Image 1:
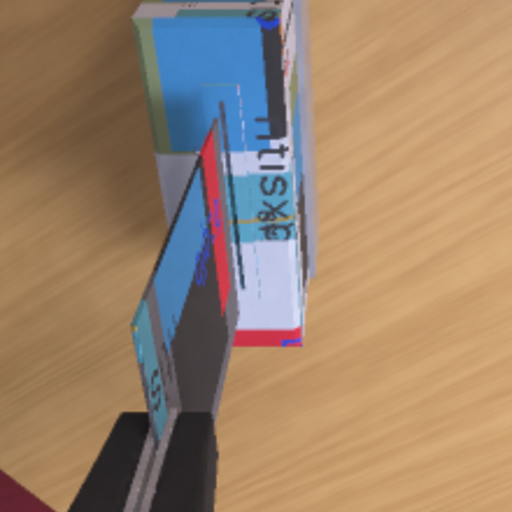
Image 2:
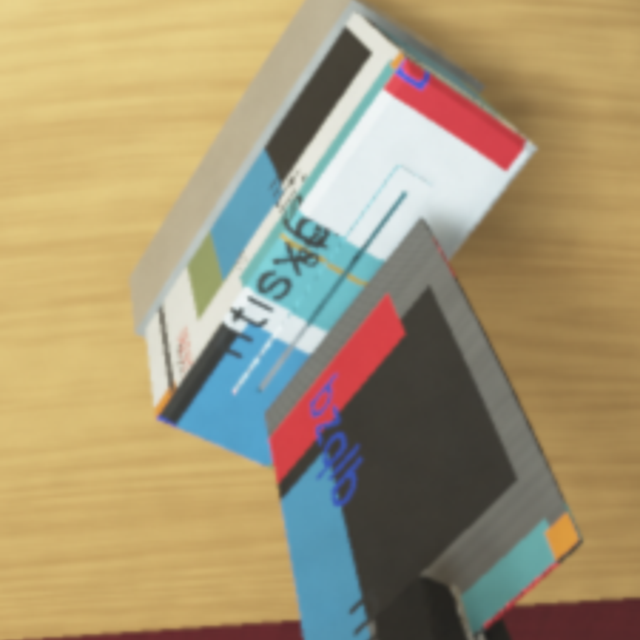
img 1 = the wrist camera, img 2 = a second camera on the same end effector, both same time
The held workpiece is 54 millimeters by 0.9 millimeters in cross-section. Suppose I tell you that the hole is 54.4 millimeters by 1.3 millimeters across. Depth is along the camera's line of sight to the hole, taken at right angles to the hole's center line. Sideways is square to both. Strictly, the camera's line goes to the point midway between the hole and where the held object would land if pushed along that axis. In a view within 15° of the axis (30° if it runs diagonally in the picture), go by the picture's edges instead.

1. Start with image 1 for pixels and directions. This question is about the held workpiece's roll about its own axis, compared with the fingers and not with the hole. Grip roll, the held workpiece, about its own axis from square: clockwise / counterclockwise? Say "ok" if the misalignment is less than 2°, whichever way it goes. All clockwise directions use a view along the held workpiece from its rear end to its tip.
ok

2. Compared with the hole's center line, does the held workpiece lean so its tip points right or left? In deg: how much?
1° right

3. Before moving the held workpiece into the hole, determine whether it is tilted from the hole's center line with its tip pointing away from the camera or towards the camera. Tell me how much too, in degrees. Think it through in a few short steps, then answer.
If it were straight, the held workpiece would be seen about 31° from end-on
It's seen about 28° from end-on
Its rear end leans 31 - 28 = 3° towards the camera, so its tip points away from the camera
So: 3° away
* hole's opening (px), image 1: (233, 202)
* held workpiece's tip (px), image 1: (227, 222)
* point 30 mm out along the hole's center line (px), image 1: (217, 266)
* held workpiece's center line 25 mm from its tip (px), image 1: (213, 273)
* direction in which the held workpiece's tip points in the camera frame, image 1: [-0.02, -0.58, 0.81]
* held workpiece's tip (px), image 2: (340, 319)
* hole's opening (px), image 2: (329, 295)
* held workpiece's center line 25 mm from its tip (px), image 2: (364, 394)
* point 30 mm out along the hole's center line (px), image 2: (362, 373)
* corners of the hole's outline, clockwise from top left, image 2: (400, 194), (405, 197), (264, 388), (259, 386)
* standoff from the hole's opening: 10.2 mm
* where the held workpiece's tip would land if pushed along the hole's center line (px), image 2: (329, 295)
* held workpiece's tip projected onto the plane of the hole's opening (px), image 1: (232, 202)
